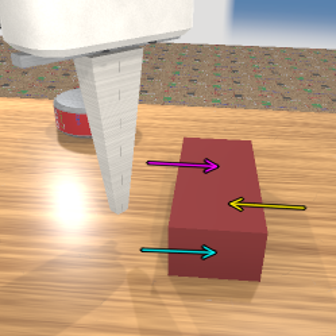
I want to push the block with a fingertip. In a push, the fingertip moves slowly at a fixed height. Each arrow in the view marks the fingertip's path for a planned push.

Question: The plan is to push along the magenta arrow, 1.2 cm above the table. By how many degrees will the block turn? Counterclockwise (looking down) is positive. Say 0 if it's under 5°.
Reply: -21
